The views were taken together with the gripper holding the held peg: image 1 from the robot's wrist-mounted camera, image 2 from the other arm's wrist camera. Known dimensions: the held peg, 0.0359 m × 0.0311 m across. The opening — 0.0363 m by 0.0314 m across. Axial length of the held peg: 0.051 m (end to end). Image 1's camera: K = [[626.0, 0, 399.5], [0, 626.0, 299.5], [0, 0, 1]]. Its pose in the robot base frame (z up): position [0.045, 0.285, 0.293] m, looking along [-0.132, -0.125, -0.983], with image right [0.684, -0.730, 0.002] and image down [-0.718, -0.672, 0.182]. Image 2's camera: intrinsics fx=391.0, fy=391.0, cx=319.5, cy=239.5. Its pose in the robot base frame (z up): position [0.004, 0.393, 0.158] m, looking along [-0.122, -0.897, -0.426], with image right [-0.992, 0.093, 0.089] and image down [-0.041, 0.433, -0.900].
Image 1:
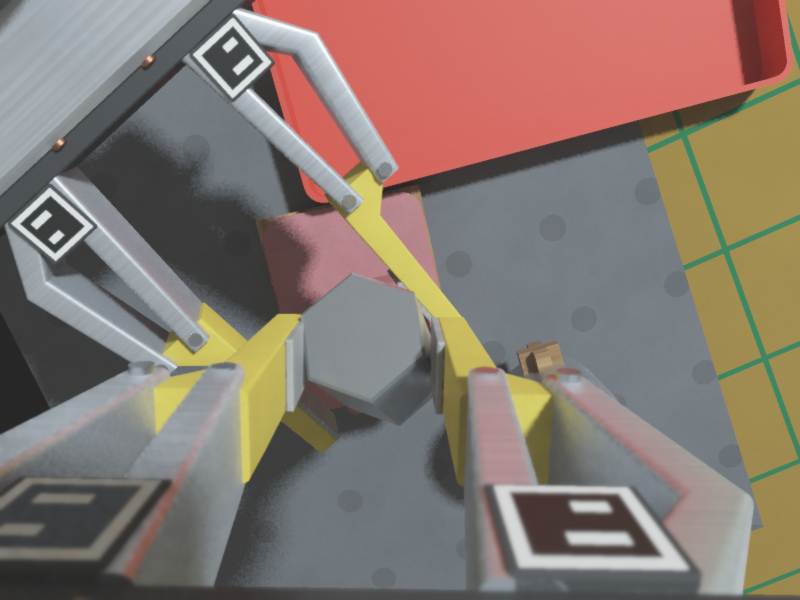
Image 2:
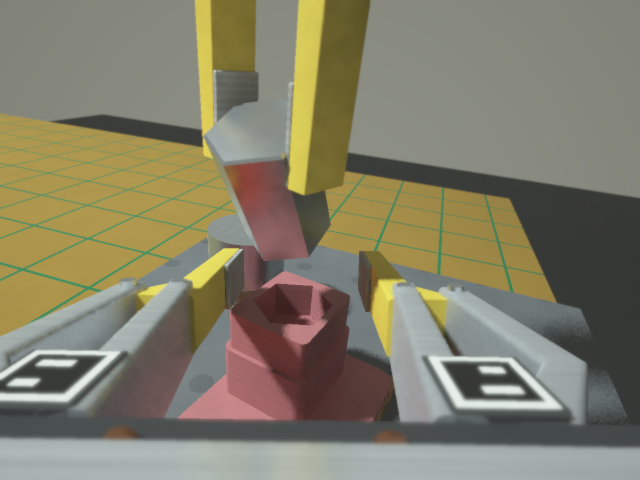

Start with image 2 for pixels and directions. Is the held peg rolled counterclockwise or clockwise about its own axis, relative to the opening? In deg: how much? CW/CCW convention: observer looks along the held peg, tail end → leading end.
Clockwise, 1 deg

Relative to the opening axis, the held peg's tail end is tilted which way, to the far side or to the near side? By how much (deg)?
Near side, 27 deg

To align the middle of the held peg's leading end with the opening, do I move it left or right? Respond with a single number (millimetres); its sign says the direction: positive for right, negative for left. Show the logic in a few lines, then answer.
Leading end at [288, 230], opening at [293, 302]
Gap along the axis ≈ 36.4 mm
Pushed straight in, it lands at [283, 302]
Its miss has a component of 9.2 px left
Scale that way ≈ 2.19 px/mm
Offset = 9.2 / 2.19 = 4.2 mm
Final answer: 4.2

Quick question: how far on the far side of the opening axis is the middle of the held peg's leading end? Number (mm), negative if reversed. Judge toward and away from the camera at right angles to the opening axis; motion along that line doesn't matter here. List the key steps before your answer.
Image 2: leading end at [288, 230], opening at [293, 302]
Image 1: leading end at [391, 373], opening at [385, 353]
Let g be the gap along the axis, d the offset away from image 2's camera, and s the offset to the right in image 2
s ≈ -4.2 mm
In image 2 it looks 29.8 mm out along the axis: 0.82 g + 0.57 d + 0.01 s = 29.8
In image 1 it looks 2.6 mm across the axis (right is positive): 0.75 d - 0.67 s = 2.6
Solving: g = 36.6 mm, d = -0.3 mm
Final answer: -0.3

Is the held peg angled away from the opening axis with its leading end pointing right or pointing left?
Right

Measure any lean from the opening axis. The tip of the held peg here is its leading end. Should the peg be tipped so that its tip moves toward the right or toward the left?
Its tip should move toward the left.

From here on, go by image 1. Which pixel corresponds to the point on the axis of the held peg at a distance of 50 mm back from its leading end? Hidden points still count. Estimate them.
[361, 335]

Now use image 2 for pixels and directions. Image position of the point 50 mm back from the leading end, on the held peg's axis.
[257, 130]

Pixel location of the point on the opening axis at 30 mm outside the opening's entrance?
[297, 244]

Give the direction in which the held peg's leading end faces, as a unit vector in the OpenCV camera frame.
[0.13, 0.61, 0.78]

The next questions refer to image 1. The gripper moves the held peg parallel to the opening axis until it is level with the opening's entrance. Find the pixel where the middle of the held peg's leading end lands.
[392, 345]

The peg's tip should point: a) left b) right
a

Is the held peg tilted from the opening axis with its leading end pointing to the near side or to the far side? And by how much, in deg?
Far side, 28 deg

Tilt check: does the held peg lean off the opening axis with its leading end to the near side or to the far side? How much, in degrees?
Far side, 28 deg
